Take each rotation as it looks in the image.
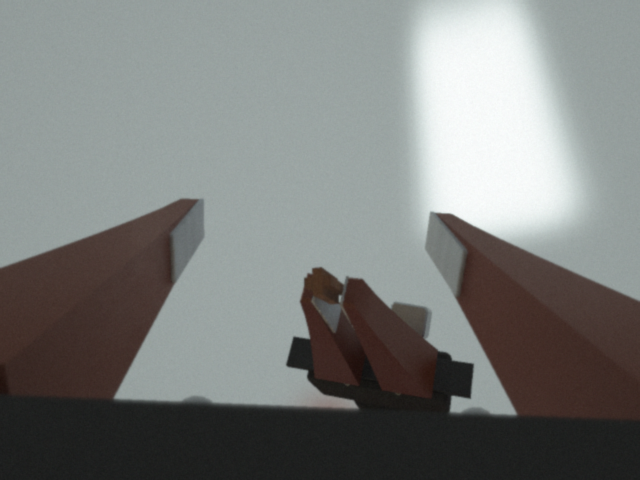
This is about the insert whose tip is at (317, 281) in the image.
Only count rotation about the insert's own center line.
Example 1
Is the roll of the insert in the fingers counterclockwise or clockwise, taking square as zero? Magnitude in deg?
Counterclockwise, 11°
